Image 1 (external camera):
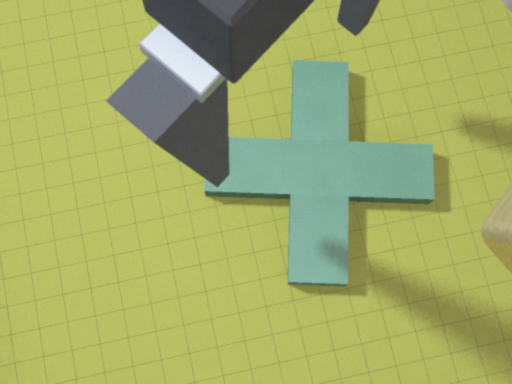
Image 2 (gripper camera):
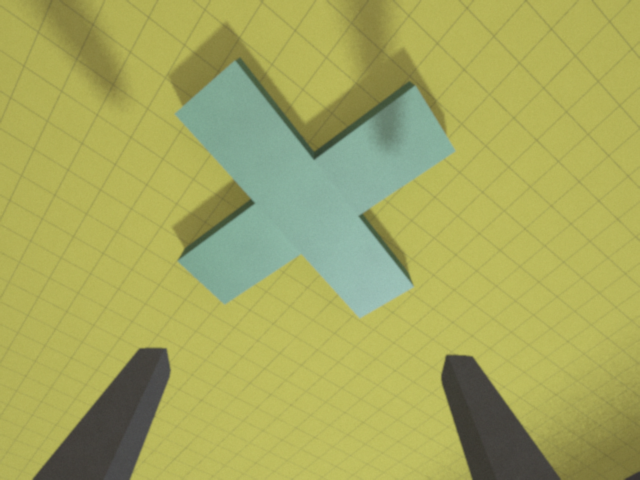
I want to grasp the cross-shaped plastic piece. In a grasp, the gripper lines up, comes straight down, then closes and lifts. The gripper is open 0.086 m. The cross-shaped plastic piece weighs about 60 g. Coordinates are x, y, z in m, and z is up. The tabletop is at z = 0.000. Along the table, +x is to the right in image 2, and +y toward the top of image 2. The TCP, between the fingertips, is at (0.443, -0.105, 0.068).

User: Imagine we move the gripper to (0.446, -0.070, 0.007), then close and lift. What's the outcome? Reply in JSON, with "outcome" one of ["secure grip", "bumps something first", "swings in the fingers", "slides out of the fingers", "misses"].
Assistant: {"outcome": "secure grip"}

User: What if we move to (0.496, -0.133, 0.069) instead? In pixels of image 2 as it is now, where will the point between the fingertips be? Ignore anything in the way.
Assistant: (460, 424)

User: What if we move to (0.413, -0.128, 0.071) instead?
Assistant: (216, 420)
